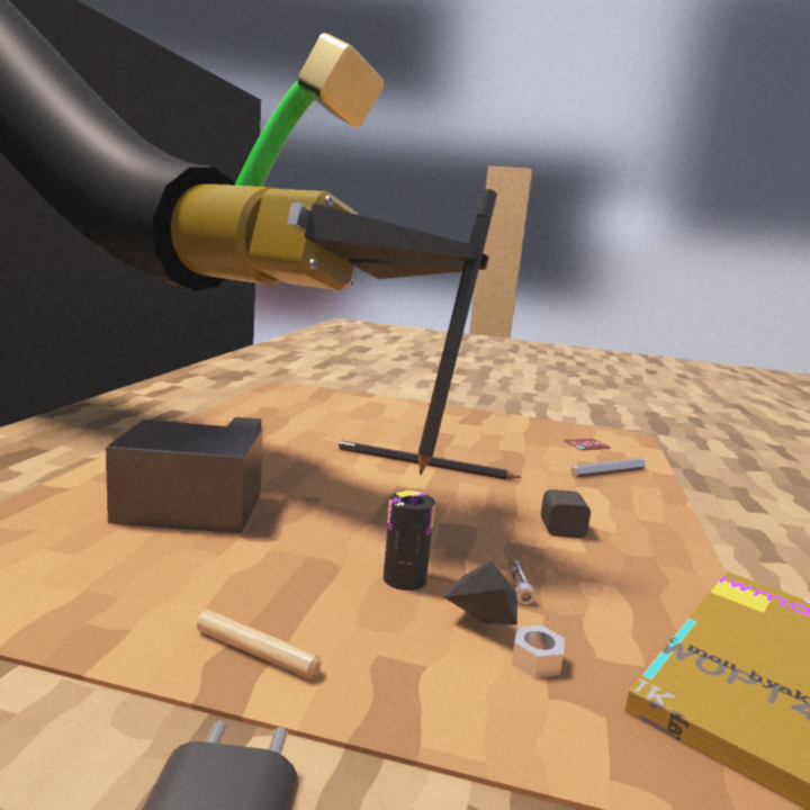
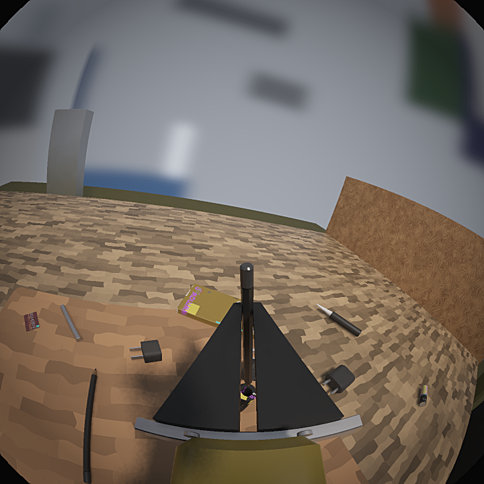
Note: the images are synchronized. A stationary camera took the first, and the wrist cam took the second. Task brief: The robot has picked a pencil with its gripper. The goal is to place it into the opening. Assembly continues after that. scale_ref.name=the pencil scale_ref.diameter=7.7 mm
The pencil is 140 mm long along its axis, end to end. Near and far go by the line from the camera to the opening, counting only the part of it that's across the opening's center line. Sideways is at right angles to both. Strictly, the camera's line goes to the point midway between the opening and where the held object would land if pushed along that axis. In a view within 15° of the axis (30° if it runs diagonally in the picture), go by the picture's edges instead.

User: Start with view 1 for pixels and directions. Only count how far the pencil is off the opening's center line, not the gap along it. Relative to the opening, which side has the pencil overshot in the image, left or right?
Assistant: Right

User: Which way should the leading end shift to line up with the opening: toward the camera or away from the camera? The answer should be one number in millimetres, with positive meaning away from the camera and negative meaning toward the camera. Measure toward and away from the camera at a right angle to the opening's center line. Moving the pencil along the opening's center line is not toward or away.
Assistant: -1.6

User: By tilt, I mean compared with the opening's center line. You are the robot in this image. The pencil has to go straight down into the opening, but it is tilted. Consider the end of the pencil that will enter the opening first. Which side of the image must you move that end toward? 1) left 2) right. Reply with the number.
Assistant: 2

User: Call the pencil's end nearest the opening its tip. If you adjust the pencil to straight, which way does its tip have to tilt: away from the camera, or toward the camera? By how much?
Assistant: Away from the camera, 15 degrees

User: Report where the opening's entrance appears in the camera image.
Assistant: (412, 500)

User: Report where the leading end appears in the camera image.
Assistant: (420, 475)

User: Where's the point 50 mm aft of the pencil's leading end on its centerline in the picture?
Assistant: (445, 373)

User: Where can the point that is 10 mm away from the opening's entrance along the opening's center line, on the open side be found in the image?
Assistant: (414, 480)

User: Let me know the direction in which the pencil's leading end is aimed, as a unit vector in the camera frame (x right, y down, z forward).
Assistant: [-0.24, 0.97, -0.01]

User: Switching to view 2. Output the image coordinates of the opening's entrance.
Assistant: (247, 391)

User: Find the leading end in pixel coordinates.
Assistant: (248, 385)

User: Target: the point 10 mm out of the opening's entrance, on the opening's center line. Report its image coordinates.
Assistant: (249, 388)

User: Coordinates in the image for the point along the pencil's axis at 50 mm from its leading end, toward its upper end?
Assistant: (247, 360)

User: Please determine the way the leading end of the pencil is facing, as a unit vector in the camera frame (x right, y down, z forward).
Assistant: [0.03, 0.92, 0.39]

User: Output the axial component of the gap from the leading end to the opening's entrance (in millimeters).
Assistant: 12.2 mm

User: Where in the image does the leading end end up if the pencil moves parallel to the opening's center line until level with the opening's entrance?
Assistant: (244, 390)

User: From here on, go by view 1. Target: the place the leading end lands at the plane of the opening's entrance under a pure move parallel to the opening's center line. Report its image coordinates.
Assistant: (417, 499)
